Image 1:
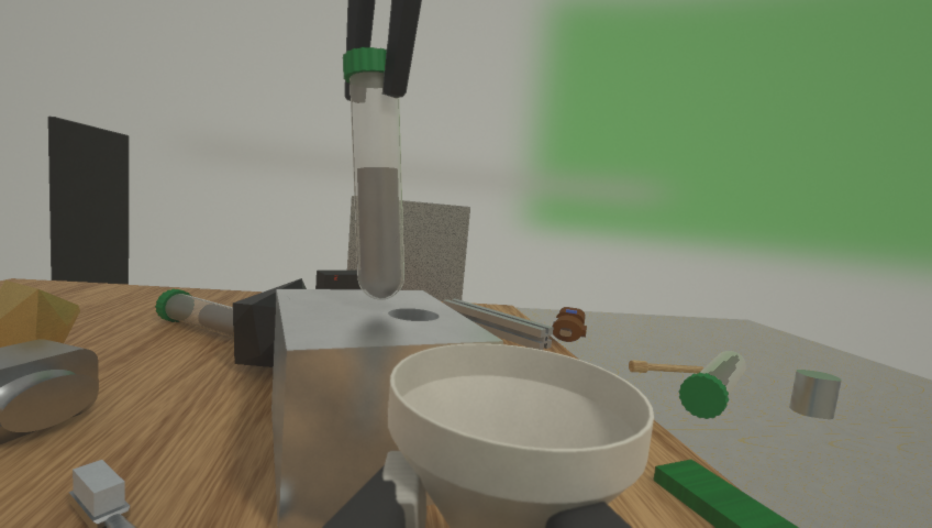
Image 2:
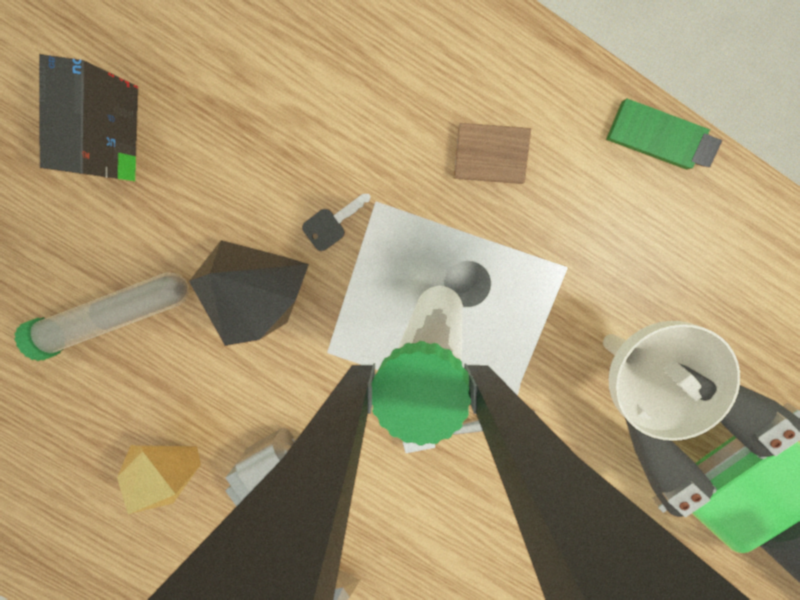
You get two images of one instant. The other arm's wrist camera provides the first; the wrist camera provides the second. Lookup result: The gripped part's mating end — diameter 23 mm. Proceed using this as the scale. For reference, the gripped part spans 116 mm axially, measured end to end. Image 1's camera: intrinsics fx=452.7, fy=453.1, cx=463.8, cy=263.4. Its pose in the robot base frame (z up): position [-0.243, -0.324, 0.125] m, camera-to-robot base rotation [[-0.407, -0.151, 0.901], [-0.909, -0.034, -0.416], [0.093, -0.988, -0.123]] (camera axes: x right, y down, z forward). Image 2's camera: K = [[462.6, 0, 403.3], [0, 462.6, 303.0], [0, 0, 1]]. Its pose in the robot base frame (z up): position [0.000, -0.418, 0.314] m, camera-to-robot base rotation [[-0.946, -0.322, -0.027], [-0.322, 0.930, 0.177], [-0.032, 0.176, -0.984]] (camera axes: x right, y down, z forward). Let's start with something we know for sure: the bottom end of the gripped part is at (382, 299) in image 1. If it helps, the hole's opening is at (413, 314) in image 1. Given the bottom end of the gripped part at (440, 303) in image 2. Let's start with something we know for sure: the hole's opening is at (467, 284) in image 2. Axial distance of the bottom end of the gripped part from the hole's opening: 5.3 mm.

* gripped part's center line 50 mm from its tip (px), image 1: (378, 198)
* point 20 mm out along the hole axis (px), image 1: (417, 274)
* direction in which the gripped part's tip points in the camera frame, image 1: [0.02, 1.00, 0.09]
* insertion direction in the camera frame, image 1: [-0.09, 0.99, 0.12]
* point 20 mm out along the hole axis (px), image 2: (471, 289)
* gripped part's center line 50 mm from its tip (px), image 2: (434, 331)
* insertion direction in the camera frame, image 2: [0.03, -0.18, 0.98]
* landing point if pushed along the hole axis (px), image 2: (440, 301)
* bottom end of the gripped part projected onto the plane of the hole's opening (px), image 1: (381, 309)

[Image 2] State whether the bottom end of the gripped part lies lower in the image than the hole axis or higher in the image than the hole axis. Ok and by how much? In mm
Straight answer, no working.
lower, 9.6 mm

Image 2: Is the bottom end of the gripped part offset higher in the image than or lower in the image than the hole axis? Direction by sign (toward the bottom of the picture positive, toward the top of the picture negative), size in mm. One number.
9.6

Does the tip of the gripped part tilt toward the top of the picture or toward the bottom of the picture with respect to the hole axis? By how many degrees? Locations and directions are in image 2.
up, 3 degrees

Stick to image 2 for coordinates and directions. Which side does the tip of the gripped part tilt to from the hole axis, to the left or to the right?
right
